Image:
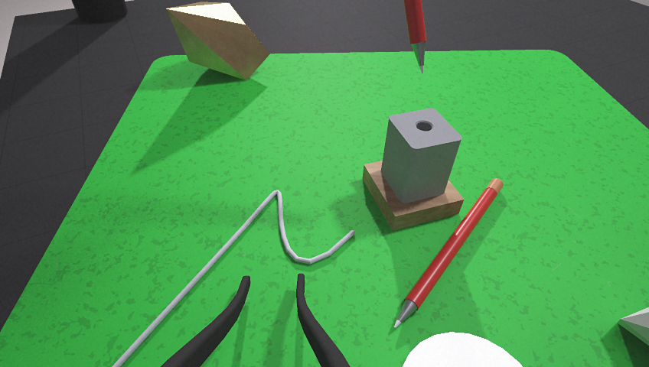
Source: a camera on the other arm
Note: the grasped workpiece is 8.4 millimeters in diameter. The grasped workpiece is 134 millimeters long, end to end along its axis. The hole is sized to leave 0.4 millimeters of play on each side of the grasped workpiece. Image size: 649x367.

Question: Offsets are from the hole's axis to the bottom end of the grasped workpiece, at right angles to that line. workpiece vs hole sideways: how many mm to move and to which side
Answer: 7.0 mm, right
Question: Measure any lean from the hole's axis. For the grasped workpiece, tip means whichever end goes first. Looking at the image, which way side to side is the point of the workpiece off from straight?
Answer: Right
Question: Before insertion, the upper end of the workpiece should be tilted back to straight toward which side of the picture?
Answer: Right
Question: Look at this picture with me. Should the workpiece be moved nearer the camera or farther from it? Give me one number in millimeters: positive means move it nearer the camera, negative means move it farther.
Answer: +1.7 mm
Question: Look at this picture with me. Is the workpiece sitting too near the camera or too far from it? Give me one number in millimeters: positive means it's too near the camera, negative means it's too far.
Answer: -1.7 mm
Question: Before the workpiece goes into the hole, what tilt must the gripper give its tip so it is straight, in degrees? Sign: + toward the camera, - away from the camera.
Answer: -17°
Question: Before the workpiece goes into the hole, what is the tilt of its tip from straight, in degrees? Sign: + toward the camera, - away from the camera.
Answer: +17°
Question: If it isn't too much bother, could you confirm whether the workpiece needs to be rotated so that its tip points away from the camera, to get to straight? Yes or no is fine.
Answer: Yes
